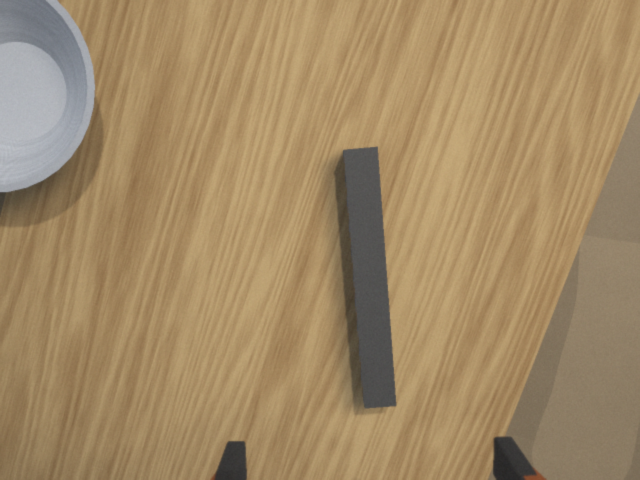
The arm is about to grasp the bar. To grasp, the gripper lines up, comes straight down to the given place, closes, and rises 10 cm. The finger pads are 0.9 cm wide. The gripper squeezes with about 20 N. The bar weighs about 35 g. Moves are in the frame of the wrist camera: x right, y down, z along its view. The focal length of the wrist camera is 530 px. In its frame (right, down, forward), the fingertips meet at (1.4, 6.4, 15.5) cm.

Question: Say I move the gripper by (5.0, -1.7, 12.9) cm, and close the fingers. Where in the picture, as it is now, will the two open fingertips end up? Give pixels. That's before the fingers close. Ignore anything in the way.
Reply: (372, 329) and (507, 326)

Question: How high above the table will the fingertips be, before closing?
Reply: 0.4 cm

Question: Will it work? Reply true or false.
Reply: false

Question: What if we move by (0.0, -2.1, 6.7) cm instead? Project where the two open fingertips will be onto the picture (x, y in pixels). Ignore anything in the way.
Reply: (268, 344) and (440, 340)

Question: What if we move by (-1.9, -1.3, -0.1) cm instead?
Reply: (182, 417) and (430, 412)
